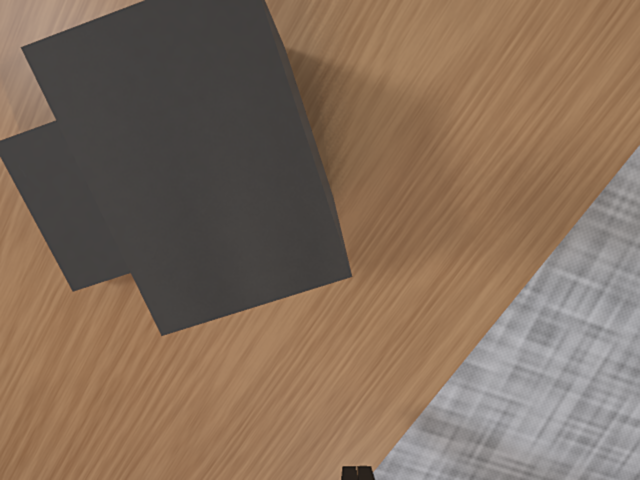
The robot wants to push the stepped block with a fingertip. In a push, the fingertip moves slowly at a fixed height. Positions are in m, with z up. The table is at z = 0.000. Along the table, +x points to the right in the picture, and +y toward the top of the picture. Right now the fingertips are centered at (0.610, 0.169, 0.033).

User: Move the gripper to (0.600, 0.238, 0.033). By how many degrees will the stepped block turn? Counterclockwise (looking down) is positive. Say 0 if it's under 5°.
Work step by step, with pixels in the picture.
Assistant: The push goes from (356, 471) to (315, 195).
In the picture, it goes mostly up.
The center of mass is at (208, 162). Projected to the push's height, it's at (198, 167).
The push's line passes right of the center of mass.
Pushing up, right of the center of mass, turns it counterclockwise.
Answer: 13
